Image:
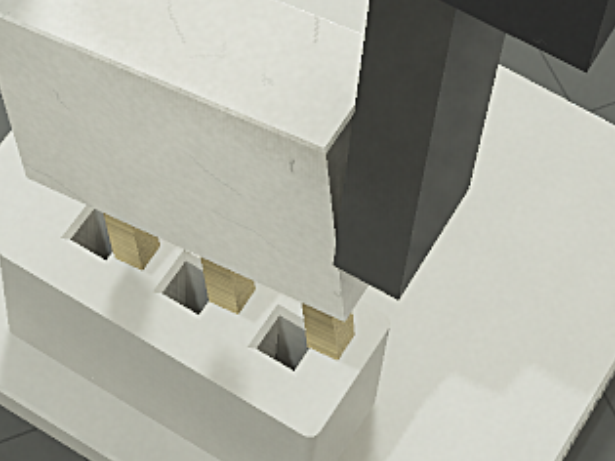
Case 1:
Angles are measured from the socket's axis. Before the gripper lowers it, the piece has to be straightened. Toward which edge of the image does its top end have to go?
Right
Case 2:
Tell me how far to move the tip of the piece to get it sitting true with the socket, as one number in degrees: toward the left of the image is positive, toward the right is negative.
7.4°
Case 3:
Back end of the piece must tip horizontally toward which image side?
Right
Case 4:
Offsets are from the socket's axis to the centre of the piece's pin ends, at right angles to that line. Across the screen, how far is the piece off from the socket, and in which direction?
4.3 mm to the right
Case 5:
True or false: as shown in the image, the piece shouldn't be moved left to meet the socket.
False
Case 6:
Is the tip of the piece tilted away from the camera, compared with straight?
No
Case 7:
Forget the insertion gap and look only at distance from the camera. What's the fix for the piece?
Move it away from the camera.
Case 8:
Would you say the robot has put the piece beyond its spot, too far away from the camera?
No
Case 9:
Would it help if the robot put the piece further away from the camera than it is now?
Yes
